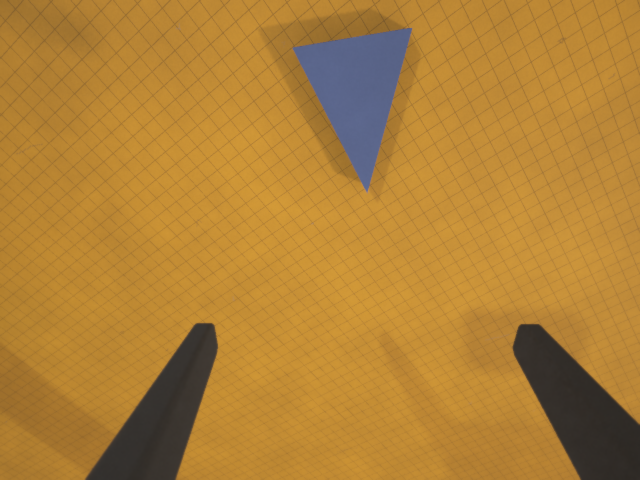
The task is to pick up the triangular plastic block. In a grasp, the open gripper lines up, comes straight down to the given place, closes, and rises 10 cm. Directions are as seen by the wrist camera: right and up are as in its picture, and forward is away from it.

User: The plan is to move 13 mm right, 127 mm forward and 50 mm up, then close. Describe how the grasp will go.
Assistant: The fingers miss it, and close on air.

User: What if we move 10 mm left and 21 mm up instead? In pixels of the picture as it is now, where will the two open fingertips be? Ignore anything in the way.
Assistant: (182, 266) and (480, 265)

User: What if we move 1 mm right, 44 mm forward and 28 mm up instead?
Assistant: (248, 241) and (463, 240)

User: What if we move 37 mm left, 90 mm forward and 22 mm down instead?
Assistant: (190, 335) and (356, 336)

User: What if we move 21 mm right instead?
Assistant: (288, 335) and (589, 336)

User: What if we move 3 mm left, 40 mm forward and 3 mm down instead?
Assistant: (234, 319) and (456, 319)

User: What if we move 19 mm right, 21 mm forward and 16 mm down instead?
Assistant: (286, 368) and (540, 369)
